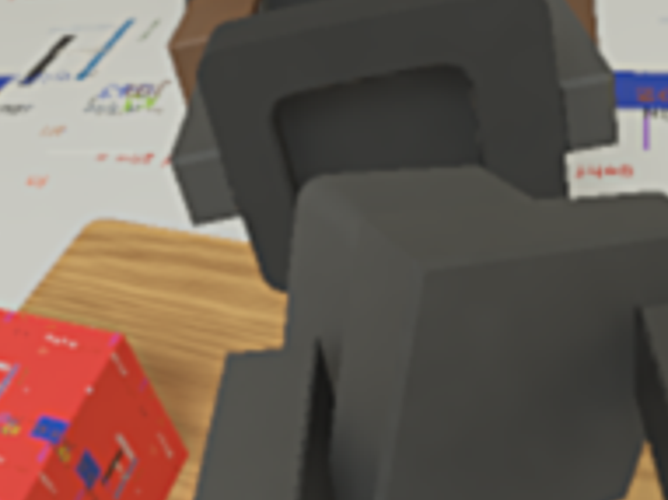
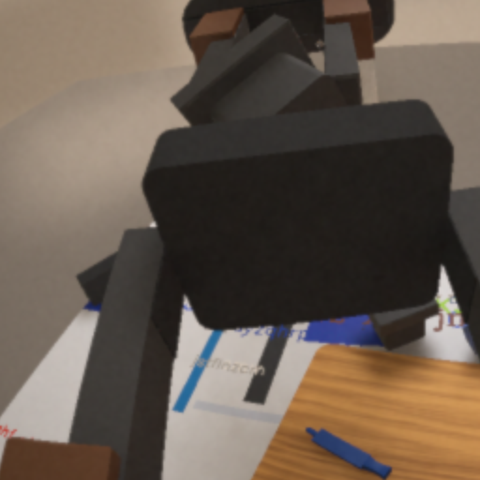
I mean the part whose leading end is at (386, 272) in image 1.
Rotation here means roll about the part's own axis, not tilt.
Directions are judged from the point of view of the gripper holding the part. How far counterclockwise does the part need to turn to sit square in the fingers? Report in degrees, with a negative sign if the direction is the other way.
20
